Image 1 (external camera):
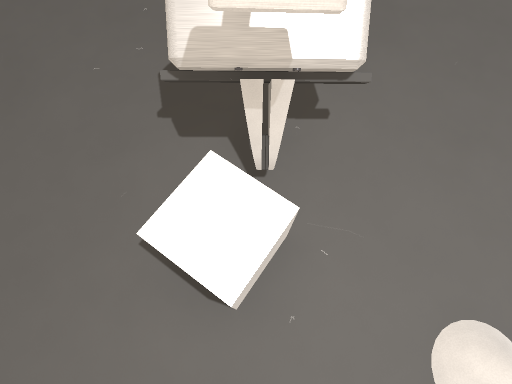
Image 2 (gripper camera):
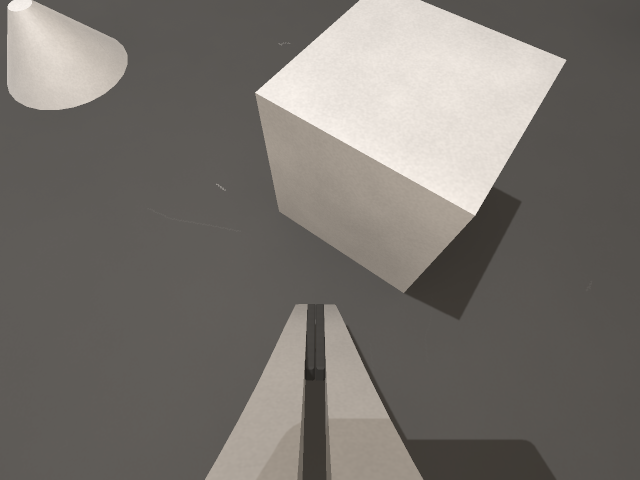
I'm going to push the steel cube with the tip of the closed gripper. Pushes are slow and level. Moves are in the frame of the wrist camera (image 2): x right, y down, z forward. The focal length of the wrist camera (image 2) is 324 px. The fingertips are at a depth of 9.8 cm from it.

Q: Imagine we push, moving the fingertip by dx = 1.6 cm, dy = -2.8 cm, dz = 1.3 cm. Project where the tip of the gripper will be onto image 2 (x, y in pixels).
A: [362, 220]

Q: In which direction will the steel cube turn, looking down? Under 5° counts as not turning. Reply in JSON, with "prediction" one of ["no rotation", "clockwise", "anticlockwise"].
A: {"prediction": "no rotation"}

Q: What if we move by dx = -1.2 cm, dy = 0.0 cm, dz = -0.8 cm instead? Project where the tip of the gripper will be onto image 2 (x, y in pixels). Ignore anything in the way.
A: [272, 315]

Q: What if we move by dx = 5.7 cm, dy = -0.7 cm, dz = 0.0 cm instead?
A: [503, 286]

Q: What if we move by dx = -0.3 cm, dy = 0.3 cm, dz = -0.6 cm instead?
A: [303, 325]

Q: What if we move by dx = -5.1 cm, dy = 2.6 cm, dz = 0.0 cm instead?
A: [145, 394]
